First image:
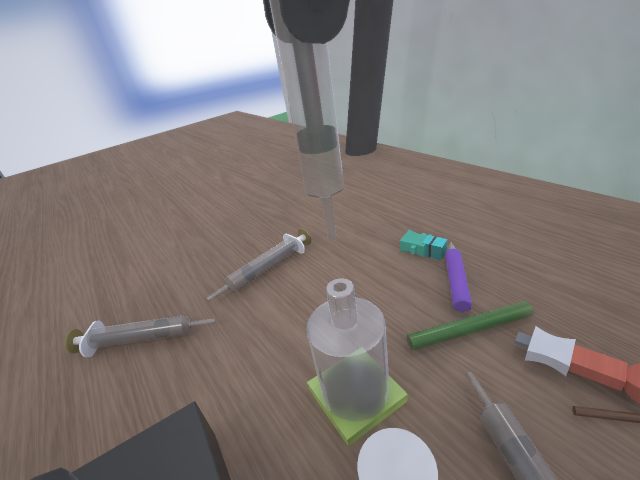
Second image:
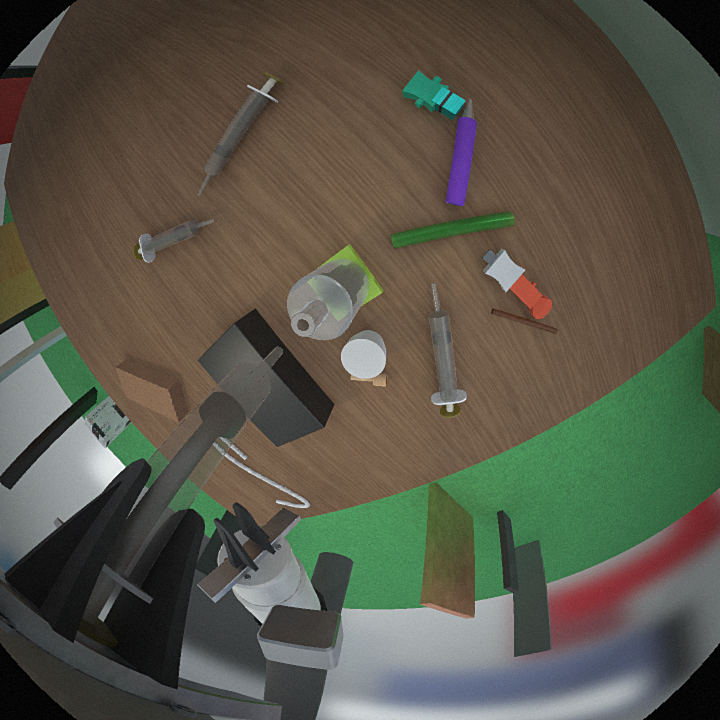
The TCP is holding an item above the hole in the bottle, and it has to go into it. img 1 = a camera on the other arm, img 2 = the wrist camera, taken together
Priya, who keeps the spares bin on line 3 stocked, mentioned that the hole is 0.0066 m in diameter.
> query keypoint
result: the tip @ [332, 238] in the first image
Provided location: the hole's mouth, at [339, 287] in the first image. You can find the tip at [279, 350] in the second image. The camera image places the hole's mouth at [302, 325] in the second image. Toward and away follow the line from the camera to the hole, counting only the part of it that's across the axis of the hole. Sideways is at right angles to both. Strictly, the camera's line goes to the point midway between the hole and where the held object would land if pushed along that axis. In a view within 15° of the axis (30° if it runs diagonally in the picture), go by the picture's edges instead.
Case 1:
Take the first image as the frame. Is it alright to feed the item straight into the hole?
Yes. It's lined up and straight, so guide it straight in.
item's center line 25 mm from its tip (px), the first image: [324, 185]
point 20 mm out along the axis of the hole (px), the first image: [334, 252]
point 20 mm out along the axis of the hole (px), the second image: [286, 342]
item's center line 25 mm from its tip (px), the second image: [249, 383]
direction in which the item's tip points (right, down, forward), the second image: [0.19, -0.49, 0.85]
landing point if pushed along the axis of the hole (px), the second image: [302, 325]
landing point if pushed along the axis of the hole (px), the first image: [339, 287]
